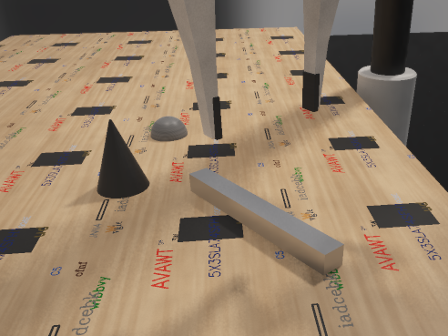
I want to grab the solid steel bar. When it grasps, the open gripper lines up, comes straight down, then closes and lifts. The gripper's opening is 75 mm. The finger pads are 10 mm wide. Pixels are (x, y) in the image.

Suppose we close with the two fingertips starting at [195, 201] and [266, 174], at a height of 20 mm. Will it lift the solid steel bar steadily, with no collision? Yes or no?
No
